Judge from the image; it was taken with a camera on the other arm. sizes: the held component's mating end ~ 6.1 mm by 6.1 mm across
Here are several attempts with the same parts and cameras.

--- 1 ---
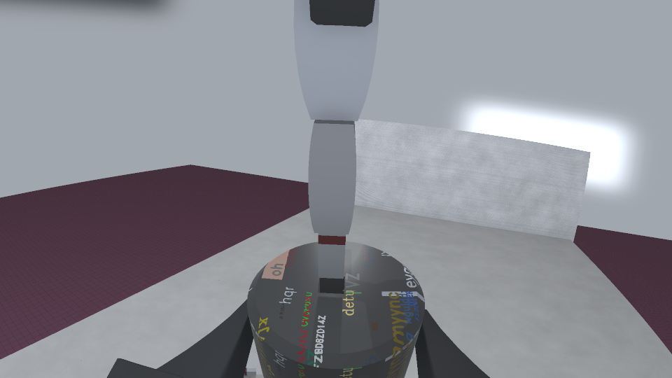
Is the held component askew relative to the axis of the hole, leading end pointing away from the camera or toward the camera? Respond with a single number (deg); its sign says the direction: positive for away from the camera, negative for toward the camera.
0
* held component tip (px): (331, 270)
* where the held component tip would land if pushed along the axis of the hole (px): (331, 284)
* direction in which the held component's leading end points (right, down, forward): [-0.02, 0.89, 0.45]
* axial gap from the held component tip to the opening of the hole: 5 mm

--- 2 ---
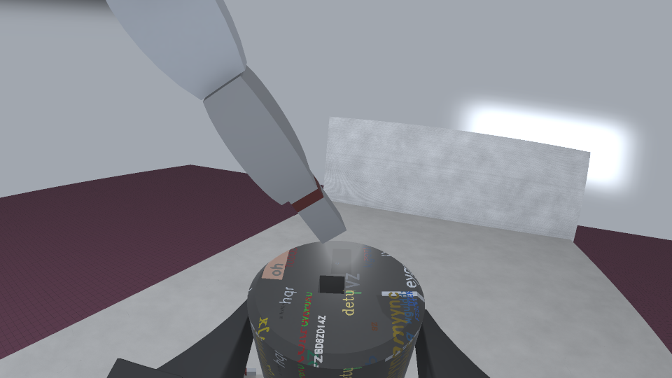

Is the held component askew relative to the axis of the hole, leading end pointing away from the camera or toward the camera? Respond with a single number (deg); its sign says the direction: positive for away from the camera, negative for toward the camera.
+11
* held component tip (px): (332, 229)
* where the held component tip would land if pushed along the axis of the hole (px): (330, 289)
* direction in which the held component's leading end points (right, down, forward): [0.46, 0.70, 0.54]
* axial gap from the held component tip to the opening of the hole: 19 mm
